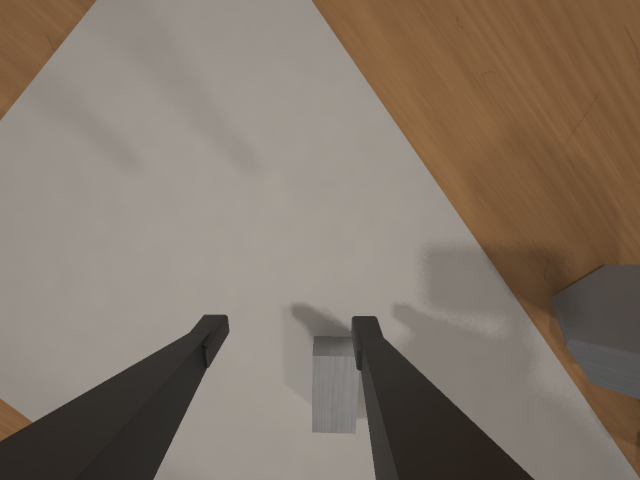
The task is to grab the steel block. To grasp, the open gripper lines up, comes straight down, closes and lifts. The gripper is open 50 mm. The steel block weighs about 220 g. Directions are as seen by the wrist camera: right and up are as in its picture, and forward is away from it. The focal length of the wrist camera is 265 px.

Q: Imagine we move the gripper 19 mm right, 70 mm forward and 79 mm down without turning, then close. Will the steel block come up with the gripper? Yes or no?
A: Yes

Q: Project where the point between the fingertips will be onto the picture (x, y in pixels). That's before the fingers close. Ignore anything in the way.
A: (330, 409)

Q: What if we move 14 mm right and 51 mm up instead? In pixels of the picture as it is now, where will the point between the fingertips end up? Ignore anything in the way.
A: (324, 198)

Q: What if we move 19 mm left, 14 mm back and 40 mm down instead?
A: (232, 448)

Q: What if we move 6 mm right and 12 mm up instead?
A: (305, 294)

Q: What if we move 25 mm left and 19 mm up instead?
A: (229, 279)
